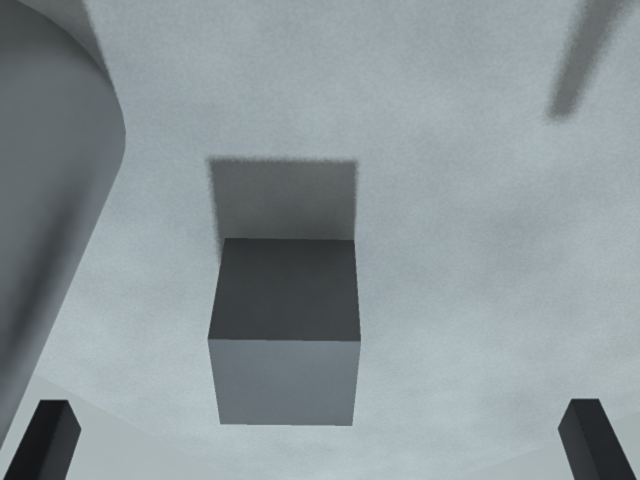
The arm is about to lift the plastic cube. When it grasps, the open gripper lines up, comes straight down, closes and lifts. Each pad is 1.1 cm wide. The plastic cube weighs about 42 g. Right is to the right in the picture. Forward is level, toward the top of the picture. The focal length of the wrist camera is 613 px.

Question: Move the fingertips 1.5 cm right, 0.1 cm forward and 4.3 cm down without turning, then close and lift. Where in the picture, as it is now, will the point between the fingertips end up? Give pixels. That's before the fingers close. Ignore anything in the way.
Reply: (378, 267)

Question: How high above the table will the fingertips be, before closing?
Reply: 1.3 cm

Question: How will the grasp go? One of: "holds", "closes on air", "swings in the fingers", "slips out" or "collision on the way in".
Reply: slips out

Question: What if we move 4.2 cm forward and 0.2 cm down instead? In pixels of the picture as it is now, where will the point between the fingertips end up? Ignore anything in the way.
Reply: (319, 263)

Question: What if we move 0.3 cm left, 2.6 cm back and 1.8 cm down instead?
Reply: (306, 410)

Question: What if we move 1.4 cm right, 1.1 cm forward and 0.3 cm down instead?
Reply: (387, 370)

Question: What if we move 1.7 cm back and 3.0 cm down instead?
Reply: (319, 350)
